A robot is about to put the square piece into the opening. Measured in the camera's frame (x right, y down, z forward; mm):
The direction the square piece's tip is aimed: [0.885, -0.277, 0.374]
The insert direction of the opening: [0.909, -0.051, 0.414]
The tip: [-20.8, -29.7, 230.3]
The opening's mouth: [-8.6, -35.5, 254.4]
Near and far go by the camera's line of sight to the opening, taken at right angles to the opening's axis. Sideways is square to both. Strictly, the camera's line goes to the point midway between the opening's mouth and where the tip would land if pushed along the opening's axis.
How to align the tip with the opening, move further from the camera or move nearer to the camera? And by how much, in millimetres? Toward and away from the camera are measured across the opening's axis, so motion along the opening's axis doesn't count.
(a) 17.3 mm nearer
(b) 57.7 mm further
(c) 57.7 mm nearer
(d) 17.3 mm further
d
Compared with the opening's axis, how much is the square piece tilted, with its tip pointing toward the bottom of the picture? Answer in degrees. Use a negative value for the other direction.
-13
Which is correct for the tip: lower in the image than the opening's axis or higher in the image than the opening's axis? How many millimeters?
Lower, 2.7 mm
